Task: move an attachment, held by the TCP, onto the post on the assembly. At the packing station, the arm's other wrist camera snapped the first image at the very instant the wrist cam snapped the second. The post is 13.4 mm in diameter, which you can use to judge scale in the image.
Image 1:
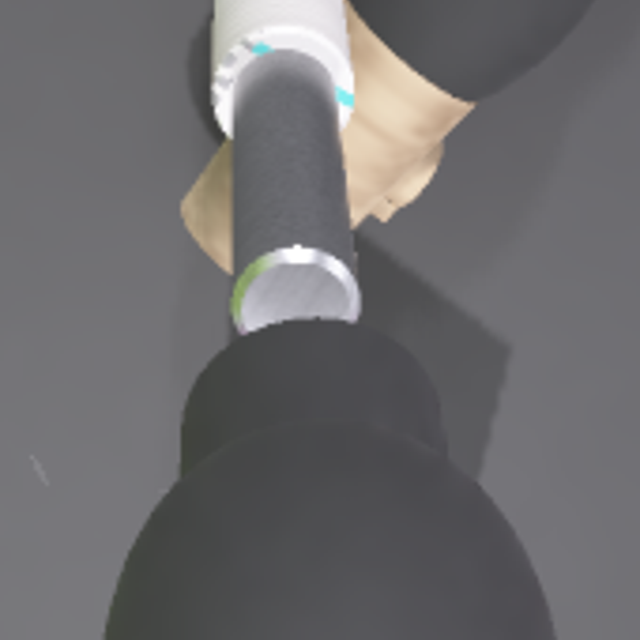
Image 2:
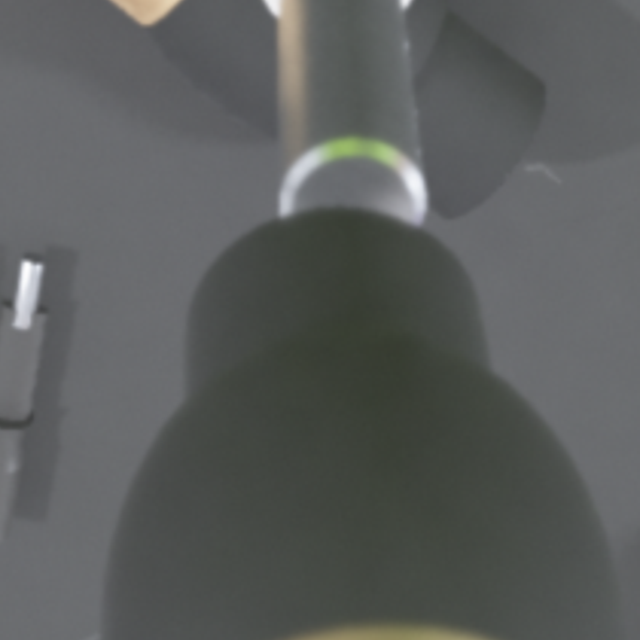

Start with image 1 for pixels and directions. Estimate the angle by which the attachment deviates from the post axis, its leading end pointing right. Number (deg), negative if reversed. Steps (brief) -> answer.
Leading end at (311, 432)
20 mm back along its center line: (319, 552)
If it were straight, that would be at (319, 557)
The difference has a component of 0.5 px right
At about 11.39 px/mm, that's 0.5 / 11.39 = 0.0 mm
Its rear end leans asin(0.0 / 20) = 0° that way
Final answer: 0

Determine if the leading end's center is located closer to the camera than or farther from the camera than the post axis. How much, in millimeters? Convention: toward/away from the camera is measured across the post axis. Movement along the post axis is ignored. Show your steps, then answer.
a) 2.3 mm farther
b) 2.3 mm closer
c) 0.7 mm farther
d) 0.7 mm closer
Image 1: leading end at (311, 432), post at (296, 310)
Image 2: leading end at (333, 335), post at (352, 210)
Let g be the gap along the axis, d the offset away from image 1's camera, and s the offset to the right in image 1
s ≈ 0.8 mm
In image 1 it looks 11.7 mm out along the axis: 0.5 g + 0.87 d = 11.7
In image 2 it looks -2.3 mm across the axis (right is positive): -1.0 d - 0.01 s = -2.3
Solving: g = 19.4 mm, d = 2.3 mm
Final answer: a

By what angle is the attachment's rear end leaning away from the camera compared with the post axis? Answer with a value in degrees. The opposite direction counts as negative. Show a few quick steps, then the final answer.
If it were straight, the attachment would be seen about 34° from end-on
It's seen about 32° from end-on
Its rear end leans 34 - 32 = 2° closer to the camera, so its leading end points farther from the camera
Final answer: -2
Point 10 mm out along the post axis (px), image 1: (299, 360)
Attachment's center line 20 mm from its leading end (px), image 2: (346, 477)
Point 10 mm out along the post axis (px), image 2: (356, 267)
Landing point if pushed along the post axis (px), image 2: (328, 219)
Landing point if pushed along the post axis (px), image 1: (304, 328)
